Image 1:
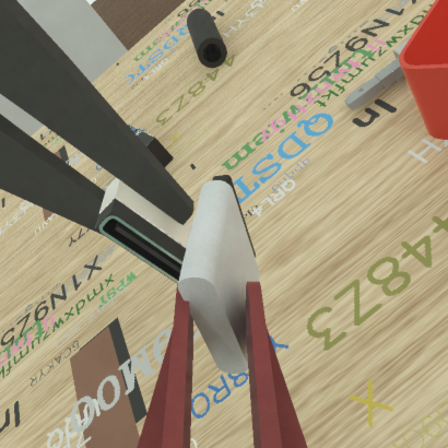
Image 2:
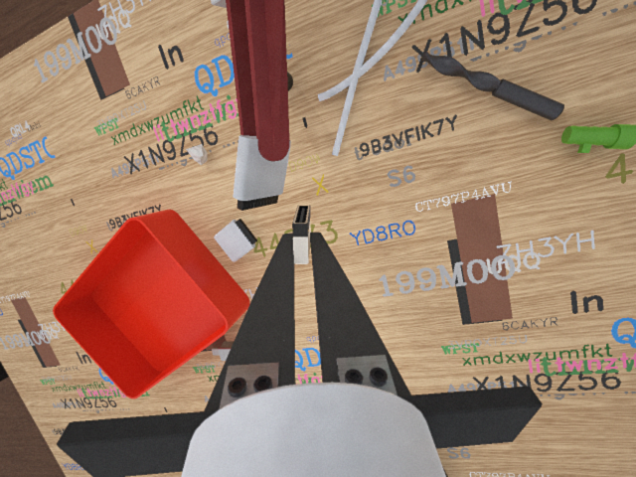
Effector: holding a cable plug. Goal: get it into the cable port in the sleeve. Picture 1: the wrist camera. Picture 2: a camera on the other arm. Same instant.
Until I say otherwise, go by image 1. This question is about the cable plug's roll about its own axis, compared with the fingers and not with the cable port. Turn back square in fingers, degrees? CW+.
+15.2°
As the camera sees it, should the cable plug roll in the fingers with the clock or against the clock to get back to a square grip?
with the clock
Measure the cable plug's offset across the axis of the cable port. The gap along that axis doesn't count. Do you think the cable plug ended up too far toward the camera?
Yes
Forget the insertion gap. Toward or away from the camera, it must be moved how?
Away from the camera
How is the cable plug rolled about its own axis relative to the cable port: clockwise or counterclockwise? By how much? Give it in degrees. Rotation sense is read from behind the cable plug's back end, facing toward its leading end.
clockwise, 31.7°
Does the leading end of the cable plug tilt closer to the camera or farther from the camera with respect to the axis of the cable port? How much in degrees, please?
closer, 9.5°
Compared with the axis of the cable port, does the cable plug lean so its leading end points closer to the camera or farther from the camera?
closer
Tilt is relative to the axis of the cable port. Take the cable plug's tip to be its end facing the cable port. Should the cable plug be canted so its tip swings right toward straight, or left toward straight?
Left
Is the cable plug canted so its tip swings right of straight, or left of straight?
Right
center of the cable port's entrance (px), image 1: [150, 252]
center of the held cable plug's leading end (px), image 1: [235, 218]
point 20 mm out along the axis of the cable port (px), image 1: [144, 298]
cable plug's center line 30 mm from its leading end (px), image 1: [221, 301]
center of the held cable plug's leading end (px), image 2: [258, 205]
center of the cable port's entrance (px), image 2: [302, 213]
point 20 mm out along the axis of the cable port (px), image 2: [301, 178]
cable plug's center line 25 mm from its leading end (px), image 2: [264, 163]
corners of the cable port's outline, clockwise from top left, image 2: [299, 205], [308, 205], [305, 223], [294, 223]
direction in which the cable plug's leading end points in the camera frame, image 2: [-0.21, 0.89, 0.40]
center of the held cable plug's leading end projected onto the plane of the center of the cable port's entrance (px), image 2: [258, 208]
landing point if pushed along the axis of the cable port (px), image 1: [235, 214]
